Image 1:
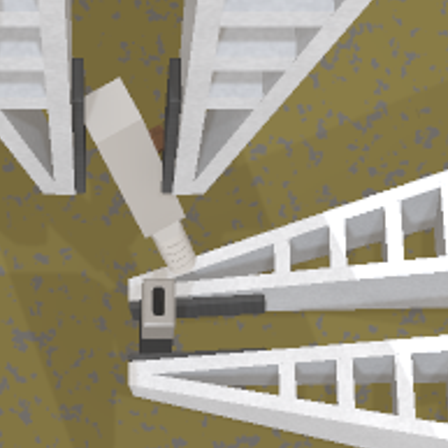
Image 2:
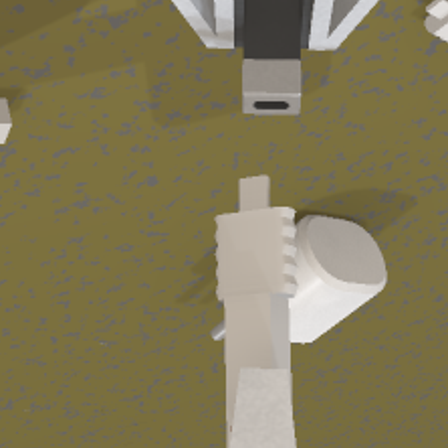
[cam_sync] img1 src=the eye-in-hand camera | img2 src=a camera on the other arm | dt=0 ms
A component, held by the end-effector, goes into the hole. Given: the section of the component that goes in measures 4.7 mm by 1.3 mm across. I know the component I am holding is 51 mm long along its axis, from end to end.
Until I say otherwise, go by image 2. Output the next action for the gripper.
Swing the component's rear end 2 degrees left and 14 degrees towards the camera, pivoting on its tip. Roll it 25 degrees clockwise, as seen from its rear end. Move the component 2 mm right and 3 mm away from the camera. Then guide it straight in.

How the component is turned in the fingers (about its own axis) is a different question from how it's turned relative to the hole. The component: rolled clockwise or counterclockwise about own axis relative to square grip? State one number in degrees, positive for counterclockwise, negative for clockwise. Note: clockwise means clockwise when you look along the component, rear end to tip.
+25

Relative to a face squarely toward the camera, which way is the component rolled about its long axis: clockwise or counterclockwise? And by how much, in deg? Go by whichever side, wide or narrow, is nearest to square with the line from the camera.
Can't tell exactly from this view: probably between 14 degrees counterclockwise and 42 degrees counterclockwise. I'd look again from closer, or from another side.

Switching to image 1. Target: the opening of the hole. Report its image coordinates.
(158, 301)

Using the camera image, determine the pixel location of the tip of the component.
(177, 253)

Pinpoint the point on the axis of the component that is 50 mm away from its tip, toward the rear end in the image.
(108, 112)

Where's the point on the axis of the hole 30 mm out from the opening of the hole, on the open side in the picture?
(166, 226)

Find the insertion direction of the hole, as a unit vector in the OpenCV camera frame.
[0.01, 0.32, 0.95]

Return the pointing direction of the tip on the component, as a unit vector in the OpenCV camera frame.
[0.25, 0.27, 0.93]

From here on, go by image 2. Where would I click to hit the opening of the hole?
(271, 105)

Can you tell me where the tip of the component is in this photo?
(253, 177)

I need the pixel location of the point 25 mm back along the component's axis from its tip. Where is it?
(258, 344)

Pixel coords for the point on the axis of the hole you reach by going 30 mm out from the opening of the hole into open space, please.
(269, 279)

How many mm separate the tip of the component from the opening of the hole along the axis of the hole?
15 mm

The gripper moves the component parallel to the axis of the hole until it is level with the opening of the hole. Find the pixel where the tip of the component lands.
(255, 96)

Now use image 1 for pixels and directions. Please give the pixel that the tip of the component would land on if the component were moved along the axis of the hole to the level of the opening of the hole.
(172, 288)
